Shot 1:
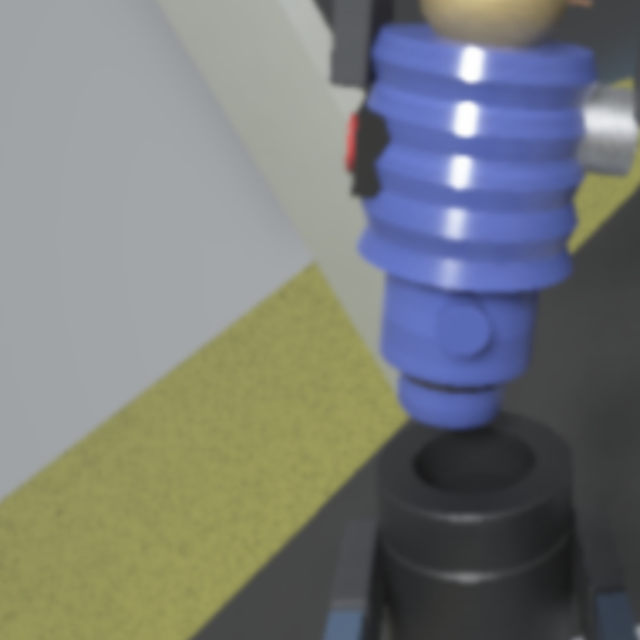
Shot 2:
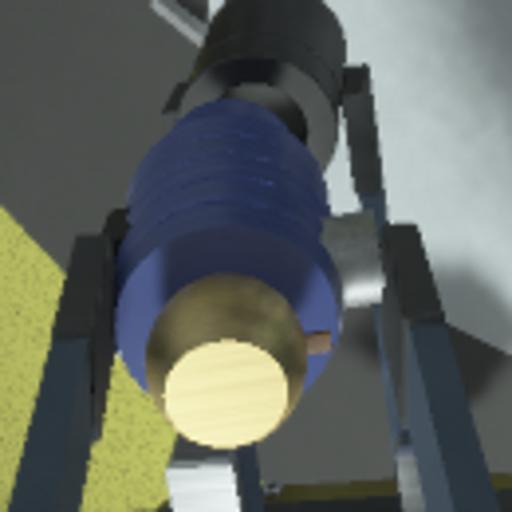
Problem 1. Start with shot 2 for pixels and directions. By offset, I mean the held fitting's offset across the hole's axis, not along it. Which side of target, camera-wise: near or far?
Near.

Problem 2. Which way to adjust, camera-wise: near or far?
Far.

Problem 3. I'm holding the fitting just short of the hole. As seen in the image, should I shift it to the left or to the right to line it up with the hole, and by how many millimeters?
To the right, 4.4 mm

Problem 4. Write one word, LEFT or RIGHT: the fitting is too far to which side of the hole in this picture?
LEFT

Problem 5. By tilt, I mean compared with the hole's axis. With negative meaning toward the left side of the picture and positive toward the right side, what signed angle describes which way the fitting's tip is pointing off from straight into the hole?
-6.6°

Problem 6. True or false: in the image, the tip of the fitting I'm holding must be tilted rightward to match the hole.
True

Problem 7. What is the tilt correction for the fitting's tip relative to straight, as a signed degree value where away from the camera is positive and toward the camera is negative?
-4.9°
